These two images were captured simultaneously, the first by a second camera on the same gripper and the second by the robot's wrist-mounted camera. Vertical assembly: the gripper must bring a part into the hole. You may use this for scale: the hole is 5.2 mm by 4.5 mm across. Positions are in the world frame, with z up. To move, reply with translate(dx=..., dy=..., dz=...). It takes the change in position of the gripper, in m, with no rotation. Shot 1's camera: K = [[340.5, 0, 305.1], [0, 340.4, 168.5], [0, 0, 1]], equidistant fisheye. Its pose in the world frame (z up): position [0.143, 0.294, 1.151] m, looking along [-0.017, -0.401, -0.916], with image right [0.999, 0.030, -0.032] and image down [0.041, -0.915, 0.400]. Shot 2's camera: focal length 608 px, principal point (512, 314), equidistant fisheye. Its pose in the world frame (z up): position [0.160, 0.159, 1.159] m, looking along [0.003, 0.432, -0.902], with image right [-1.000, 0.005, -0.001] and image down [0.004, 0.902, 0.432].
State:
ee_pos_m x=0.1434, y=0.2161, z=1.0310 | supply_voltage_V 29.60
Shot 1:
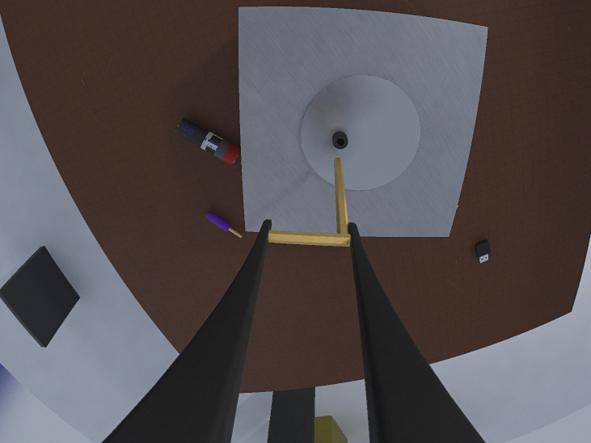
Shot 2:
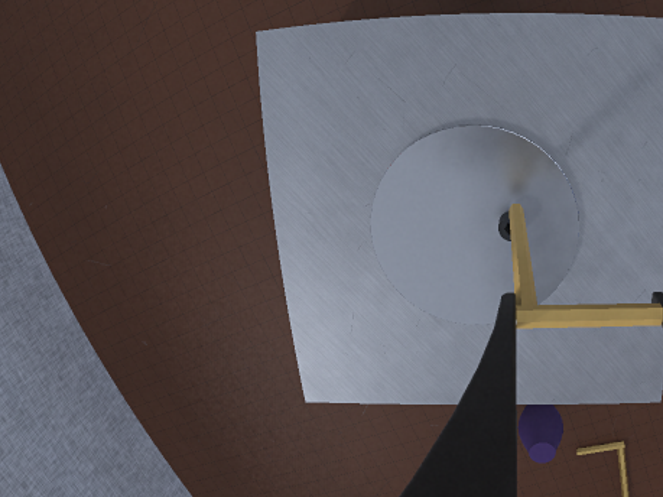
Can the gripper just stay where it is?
translate(dx=0.0000, dy=0.0000, dz=0.0000)
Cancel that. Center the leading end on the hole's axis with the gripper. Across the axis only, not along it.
translate(dx=0.0015, dy=0.0095, dz=0.0000)
